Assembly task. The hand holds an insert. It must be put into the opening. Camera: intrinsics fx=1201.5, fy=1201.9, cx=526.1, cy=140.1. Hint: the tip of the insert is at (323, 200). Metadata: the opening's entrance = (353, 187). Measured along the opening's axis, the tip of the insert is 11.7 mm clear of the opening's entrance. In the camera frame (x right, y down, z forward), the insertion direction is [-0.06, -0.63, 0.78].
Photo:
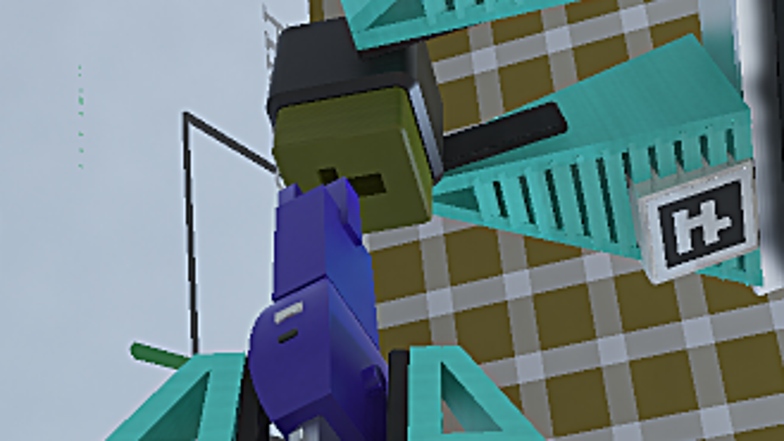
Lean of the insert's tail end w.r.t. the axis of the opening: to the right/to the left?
right

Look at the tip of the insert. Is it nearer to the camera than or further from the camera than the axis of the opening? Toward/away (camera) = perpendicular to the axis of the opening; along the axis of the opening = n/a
nearer

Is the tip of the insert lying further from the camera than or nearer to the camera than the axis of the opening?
nearer

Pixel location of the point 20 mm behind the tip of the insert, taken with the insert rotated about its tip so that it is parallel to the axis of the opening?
(308, 343)

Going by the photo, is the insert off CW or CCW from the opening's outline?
It's off 14° CCW.

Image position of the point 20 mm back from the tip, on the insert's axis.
(326, 310)

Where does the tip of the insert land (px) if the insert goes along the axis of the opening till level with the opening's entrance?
(330, 131)

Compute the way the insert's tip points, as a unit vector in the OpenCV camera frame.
[-0.16, -0.46, 0.87]

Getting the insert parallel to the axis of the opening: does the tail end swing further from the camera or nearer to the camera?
further

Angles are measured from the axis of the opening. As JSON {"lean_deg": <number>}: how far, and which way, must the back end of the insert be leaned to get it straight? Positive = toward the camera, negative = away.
{"lean_deg": -12}
